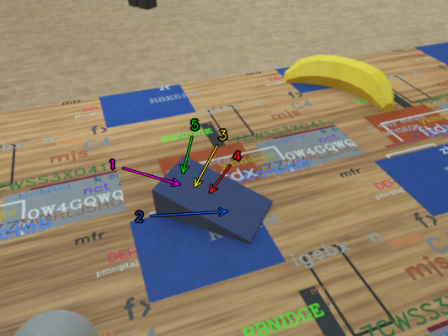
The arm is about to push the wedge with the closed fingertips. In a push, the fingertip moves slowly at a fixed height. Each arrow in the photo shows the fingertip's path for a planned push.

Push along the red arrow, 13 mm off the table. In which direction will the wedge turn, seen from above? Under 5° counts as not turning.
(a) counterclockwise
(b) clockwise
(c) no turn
b
